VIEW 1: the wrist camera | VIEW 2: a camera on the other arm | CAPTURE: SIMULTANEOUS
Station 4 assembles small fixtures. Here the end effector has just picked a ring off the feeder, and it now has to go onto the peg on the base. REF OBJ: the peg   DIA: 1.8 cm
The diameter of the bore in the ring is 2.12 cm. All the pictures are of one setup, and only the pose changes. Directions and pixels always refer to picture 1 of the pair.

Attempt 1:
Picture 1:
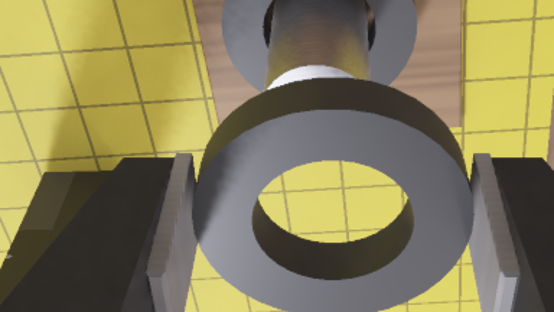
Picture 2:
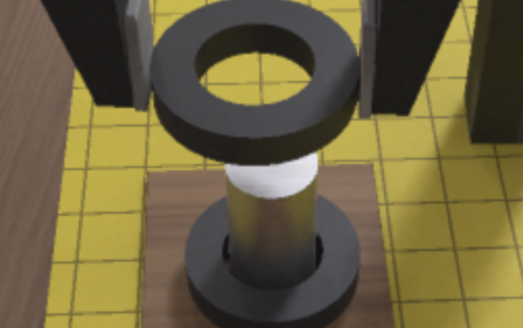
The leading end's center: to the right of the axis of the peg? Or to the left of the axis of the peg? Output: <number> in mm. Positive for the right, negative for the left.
2.5
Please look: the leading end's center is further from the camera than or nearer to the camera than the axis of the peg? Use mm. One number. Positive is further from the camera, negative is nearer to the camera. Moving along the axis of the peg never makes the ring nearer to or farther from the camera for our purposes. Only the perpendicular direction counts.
-2.2
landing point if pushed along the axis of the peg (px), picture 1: (332, 101)

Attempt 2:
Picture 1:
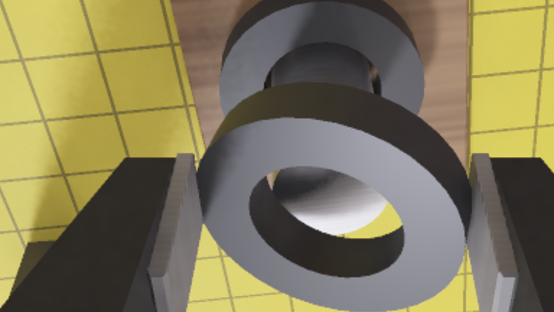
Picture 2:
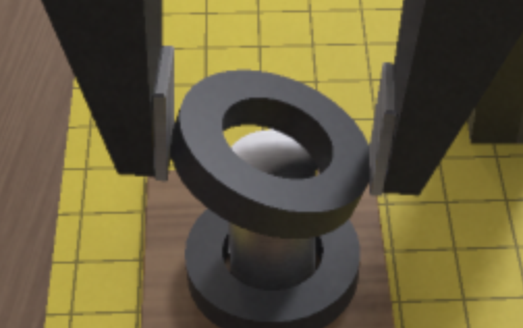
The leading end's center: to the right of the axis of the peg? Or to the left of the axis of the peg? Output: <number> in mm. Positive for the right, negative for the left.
1.2
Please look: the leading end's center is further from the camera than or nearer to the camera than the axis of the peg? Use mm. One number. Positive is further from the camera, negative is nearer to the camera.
-7.7
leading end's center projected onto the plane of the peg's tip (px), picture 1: (335, 151)

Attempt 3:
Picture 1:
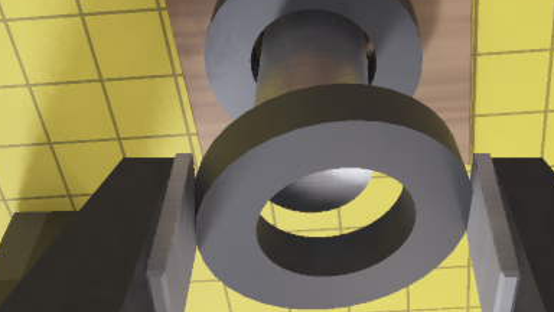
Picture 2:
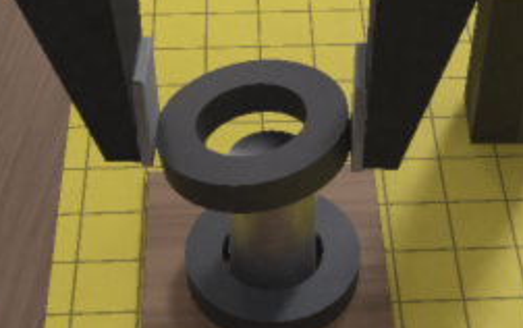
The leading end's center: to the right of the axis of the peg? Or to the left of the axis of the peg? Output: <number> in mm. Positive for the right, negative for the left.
2.8
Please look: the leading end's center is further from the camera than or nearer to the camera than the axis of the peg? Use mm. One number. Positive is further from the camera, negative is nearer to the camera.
0.4
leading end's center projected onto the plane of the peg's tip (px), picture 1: (329, 168)

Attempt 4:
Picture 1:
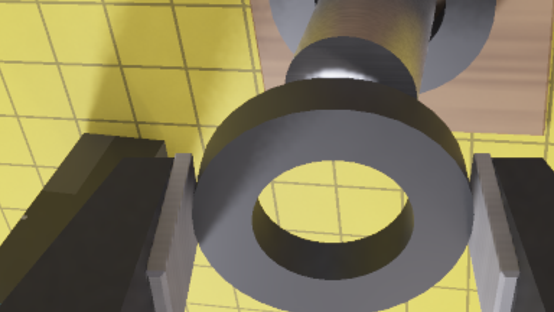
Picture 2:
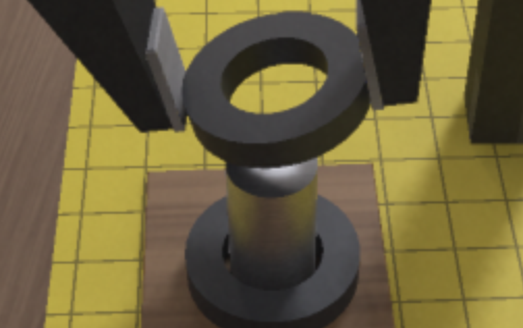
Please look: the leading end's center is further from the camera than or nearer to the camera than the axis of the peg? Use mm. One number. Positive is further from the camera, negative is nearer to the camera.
12.3
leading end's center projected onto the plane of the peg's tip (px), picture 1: (339, 165)

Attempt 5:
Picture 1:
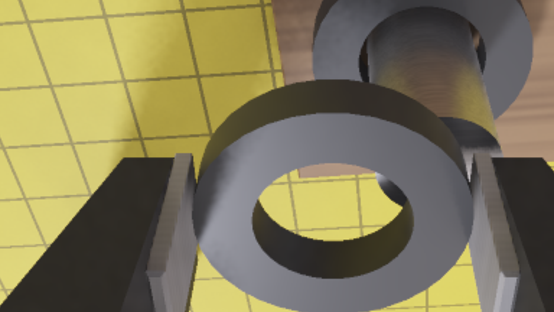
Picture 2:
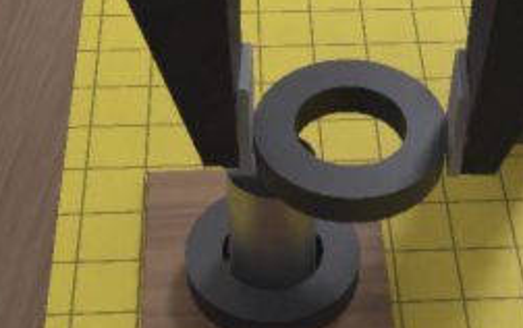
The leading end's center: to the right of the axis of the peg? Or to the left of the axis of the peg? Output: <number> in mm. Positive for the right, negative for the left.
-14.9
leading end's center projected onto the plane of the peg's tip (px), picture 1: (332, 172)

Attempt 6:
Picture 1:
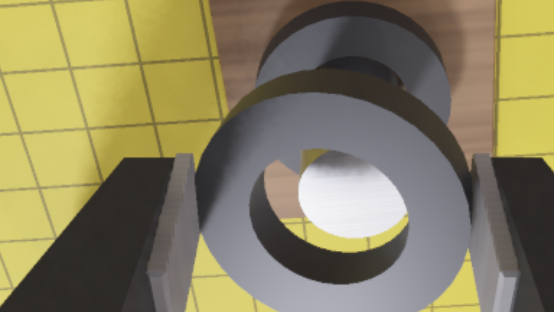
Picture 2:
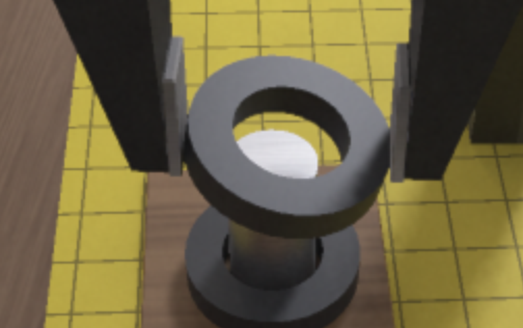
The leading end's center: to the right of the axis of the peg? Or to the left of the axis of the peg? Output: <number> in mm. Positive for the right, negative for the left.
-2.5
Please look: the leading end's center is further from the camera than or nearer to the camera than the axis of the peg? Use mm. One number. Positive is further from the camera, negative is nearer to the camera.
-9.5
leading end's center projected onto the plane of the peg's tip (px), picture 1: (337, 142)
